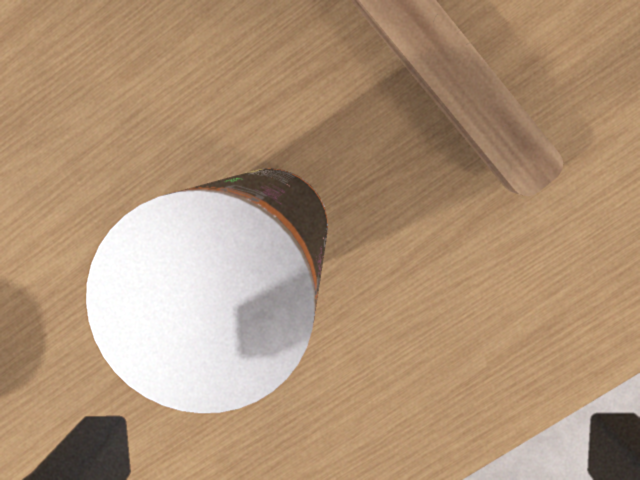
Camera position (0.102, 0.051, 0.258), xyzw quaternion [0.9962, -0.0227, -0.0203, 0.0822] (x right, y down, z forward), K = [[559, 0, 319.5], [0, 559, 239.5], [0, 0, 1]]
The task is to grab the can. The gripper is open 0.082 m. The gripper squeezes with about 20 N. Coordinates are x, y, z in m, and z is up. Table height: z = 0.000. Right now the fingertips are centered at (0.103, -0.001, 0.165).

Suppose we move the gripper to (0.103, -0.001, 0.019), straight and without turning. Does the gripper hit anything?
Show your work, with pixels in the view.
Path of the gripper's tip: (354, 444) to (346, 269)
Height above the table: 0.165 m to 0.019 m
After 0.031 m, a finger hits the can at (174, 356).
Answer: Yes

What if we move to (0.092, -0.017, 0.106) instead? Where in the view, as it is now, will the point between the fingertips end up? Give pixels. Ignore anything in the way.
(315, 387)

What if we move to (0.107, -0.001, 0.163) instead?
(379, 439)

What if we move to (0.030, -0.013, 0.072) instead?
(142, 340)

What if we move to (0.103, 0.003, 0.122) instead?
(349, 338)

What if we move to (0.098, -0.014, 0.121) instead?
(334, 402)

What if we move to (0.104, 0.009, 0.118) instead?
(354, 312)
